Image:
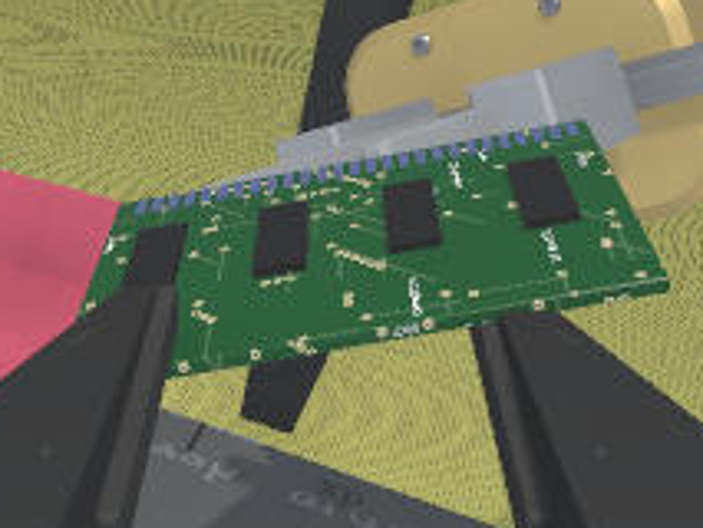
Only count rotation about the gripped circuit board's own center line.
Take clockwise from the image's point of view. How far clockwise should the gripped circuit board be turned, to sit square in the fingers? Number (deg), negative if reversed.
+11

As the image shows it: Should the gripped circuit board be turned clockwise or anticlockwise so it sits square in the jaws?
Clockwise

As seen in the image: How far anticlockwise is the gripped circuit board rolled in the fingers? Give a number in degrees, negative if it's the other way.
+11
